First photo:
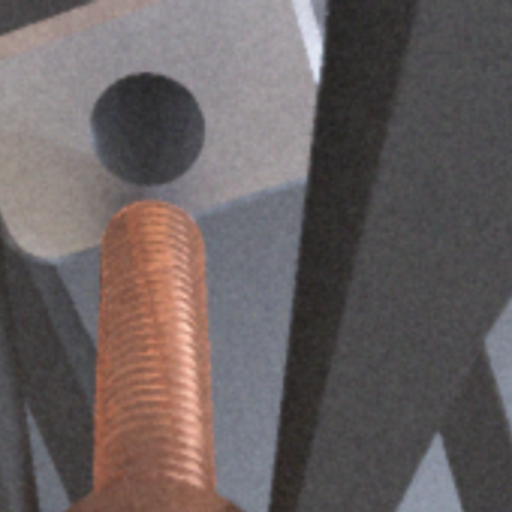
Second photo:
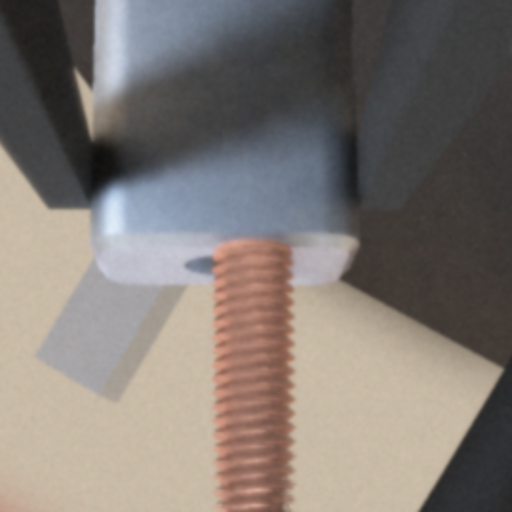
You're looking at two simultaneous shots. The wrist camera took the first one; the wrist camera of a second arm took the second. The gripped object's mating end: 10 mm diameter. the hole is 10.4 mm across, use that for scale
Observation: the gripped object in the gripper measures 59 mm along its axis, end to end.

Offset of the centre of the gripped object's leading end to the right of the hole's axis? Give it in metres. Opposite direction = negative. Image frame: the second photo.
0.0036
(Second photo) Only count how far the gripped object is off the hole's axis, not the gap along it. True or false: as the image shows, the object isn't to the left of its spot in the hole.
True
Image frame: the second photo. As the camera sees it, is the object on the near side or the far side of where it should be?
the near side
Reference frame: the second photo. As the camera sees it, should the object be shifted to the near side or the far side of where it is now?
the far side
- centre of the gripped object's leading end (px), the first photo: [152, 247]
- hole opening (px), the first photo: [147, 130]
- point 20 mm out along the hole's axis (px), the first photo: [148, 244]
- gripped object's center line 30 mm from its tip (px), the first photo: [153, 432]
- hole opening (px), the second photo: [224, 265]
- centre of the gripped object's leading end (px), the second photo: [253, 249]
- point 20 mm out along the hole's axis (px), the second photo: [224, 418]
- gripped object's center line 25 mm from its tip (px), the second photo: [254, 456]
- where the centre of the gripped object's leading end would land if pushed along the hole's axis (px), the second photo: [253, 243]
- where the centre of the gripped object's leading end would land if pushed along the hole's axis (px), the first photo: [152, 243]
